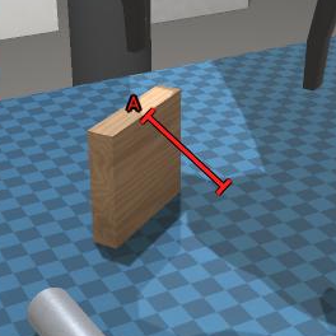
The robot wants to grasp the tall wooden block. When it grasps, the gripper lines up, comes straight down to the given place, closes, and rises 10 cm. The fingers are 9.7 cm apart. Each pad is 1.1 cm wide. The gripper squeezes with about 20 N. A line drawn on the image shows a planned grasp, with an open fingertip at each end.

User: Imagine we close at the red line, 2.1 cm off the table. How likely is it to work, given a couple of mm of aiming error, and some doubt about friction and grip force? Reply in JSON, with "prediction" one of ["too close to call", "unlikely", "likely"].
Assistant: {"prediction": "unlikely"}
